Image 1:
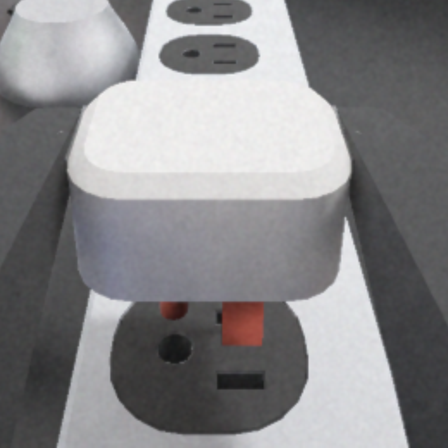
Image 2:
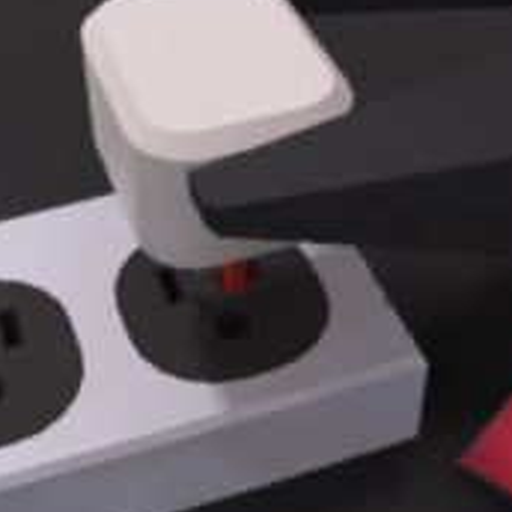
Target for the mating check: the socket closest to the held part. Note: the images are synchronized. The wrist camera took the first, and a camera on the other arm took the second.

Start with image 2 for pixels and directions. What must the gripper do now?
It's lined up and straight, so guide it straight in.
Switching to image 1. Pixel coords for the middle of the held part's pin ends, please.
[209, 310]
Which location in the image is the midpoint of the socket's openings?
[209, 346]
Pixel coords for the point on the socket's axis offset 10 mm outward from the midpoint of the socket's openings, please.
[209, 304]
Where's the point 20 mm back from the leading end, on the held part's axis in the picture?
[209, 216]
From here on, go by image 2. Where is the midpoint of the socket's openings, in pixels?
[220, 296]
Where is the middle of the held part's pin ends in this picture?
[219, 254]
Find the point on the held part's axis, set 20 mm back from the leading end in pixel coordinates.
[214, 149]
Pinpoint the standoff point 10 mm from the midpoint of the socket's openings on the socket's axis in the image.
[218, 249]
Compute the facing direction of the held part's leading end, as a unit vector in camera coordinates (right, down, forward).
[-0.02, 0.74, 0.67]
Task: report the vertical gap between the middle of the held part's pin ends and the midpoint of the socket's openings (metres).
0.0087 m
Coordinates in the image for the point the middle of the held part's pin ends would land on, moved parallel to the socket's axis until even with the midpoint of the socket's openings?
[221, 295]
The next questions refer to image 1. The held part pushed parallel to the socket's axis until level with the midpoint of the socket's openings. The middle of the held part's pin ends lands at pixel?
[209, 347]
